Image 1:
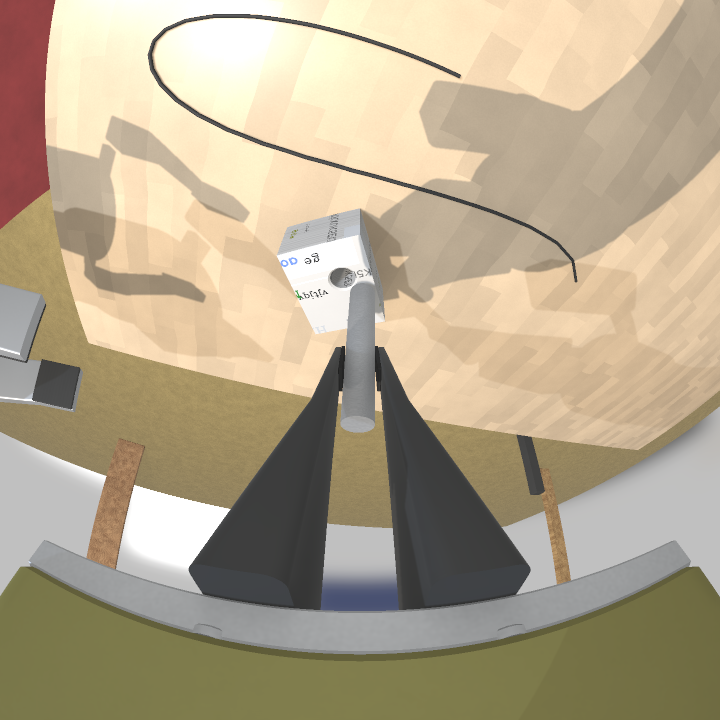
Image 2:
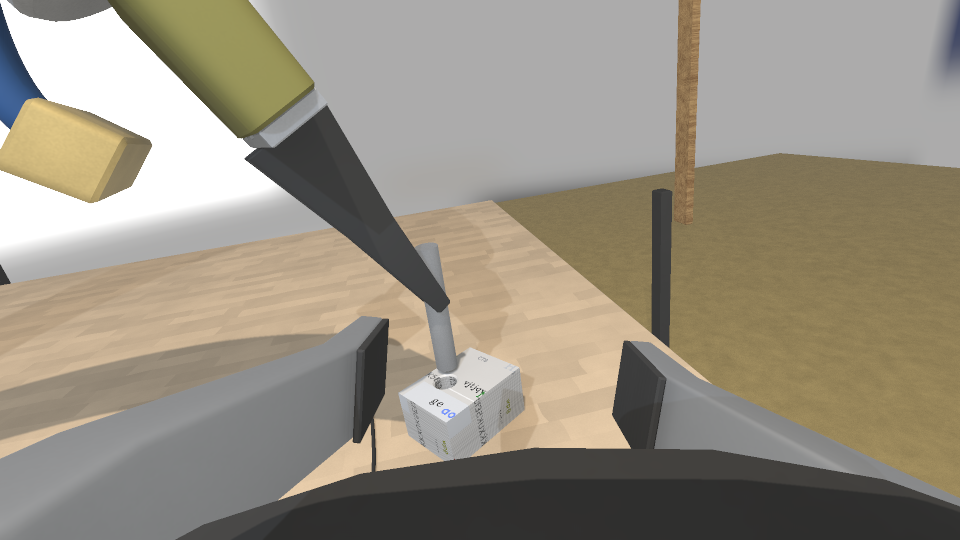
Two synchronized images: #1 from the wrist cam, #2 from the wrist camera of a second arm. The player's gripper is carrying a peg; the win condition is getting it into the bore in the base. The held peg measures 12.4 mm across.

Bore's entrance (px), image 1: (342, 279)
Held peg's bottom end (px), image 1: (362, 292)
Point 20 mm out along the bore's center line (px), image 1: (340, 305)
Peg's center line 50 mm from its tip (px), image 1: (359, 372)
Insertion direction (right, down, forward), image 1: [0.00, -0.77, 0.64]
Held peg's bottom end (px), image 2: (447, 365)
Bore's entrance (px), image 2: (445, 381)
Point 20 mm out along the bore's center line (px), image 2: (439, 350)
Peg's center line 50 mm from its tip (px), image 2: (433, 287)
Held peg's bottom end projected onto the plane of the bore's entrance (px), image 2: (447, 369)
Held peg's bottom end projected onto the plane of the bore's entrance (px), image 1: (362, 289)

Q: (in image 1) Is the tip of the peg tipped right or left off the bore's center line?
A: Right

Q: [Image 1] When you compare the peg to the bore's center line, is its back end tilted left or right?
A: Left

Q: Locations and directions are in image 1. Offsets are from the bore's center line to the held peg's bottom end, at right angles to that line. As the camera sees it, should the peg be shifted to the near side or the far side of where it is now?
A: the near side

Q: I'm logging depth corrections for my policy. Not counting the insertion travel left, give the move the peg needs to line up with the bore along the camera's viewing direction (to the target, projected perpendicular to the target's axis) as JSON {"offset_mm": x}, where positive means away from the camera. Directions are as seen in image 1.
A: {"offset_mm": -6.1}

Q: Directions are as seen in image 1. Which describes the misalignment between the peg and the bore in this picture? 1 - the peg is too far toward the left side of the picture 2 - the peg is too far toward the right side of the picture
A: 2
